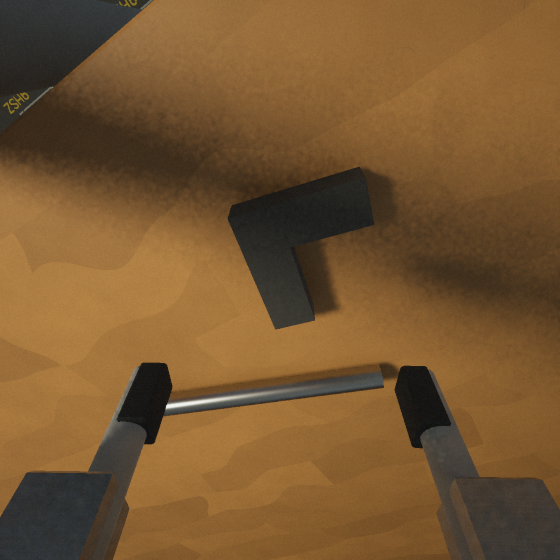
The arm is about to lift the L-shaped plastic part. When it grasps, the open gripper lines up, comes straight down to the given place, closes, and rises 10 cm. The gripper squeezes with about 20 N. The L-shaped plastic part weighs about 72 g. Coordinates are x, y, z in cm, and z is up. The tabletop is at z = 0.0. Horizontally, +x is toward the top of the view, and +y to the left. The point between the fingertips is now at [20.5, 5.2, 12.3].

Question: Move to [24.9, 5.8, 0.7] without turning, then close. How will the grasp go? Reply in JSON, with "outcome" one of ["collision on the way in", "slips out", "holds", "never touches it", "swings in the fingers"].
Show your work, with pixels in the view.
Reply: Open fingertips: [201, 160] and [346, 161]
Their height above the table: 0.7 cm
Way in: a finger hits the L-shaped plastic part at [364, 179].
Answer: {"outcome": "collision on the way in"}
